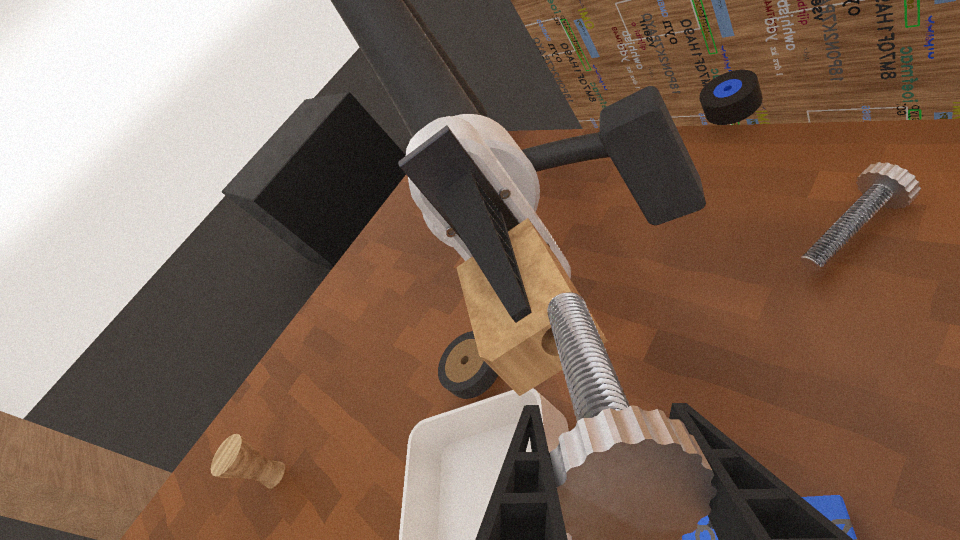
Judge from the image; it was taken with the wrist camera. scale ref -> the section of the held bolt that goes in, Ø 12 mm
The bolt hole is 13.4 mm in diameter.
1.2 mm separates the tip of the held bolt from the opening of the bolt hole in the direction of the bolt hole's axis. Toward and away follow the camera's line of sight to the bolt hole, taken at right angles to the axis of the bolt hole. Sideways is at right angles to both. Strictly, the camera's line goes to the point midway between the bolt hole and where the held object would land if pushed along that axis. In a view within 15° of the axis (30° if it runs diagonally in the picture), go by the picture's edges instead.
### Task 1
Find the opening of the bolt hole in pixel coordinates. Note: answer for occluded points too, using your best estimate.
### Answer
[562, 339]
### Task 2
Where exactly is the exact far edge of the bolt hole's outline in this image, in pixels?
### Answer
[569, 353]
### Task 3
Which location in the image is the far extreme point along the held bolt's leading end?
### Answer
[573, 323]
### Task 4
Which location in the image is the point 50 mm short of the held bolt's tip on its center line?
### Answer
[608, 429]
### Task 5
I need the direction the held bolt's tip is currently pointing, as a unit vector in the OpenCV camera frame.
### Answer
[-0.02, -0.42, 0.91]
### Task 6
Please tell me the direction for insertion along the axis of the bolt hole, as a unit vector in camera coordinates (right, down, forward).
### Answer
[-0.17, -0.51, 0.84]
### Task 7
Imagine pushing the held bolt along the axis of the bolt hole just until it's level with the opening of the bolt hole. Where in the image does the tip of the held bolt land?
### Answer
[565, 306]
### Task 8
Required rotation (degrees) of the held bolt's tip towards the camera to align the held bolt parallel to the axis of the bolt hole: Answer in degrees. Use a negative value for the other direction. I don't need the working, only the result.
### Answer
10
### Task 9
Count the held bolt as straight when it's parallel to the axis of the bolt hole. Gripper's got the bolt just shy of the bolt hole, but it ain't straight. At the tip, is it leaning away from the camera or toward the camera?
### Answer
Away
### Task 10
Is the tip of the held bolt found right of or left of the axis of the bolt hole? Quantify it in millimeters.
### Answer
Right, 5 mm
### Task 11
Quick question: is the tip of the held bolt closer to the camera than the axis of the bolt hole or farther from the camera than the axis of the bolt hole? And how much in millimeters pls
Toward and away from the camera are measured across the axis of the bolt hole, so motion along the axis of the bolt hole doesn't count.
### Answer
Closer, 12 mm
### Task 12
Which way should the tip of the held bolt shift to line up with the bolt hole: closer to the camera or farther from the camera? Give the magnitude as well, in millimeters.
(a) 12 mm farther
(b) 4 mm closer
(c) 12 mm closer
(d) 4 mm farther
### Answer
a
